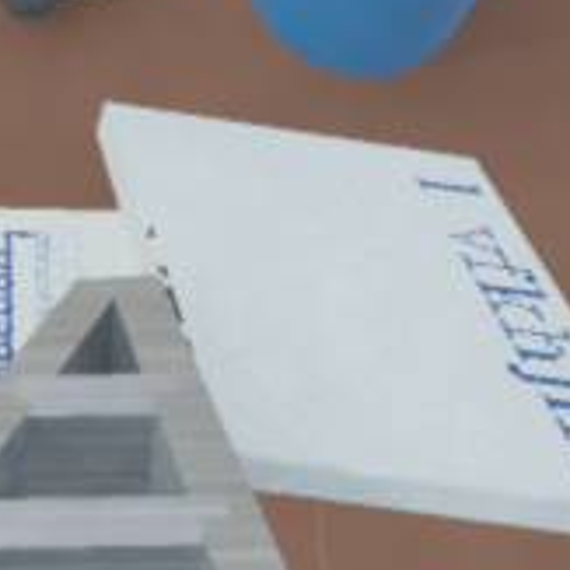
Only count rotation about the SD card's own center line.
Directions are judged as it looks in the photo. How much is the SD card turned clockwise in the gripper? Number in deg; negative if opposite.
11
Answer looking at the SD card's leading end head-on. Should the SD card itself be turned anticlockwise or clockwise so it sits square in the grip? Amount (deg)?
clockwise, 11°
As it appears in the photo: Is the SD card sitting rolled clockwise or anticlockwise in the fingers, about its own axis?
clockwise
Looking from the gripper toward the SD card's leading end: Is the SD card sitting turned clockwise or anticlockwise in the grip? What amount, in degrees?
clockwise, 11°
